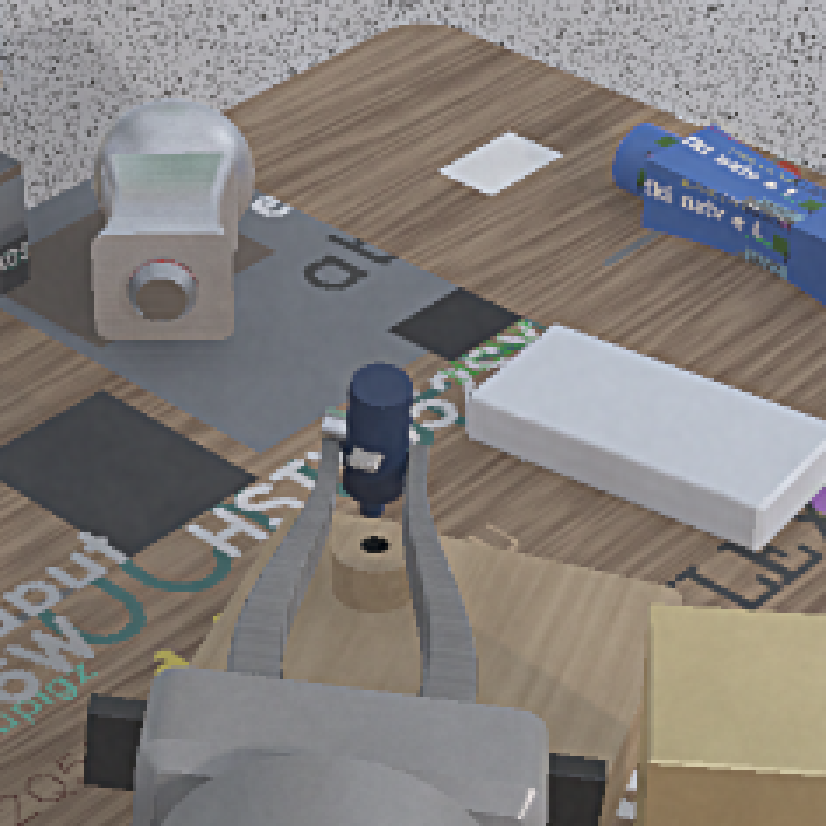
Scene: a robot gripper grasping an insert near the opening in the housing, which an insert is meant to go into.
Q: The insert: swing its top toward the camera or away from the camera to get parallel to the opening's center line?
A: away
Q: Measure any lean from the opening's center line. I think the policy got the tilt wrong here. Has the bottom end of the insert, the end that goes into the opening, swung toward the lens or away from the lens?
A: away
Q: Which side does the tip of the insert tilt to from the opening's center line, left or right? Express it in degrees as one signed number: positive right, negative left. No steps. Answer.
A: -3
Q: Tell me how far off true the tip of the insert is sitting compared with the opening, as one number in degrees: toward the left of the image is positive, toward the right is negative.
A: 3°
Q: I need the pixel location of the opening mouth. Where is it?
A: (375,544)
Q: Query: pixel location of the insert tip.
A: (371,509)
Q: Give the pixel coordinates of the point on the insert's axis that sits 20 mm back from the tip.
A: (376,447)
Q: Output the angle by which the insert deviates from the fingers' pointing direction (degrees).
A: 77
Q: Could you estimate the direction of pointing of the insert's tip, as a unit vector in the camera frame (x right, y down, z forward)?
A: [0.02, 0.74, 0.67]
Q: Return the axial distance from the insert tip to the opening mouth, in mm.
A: 9.0
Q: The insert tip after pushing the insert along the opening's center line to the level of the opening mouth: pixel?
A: (371,541)
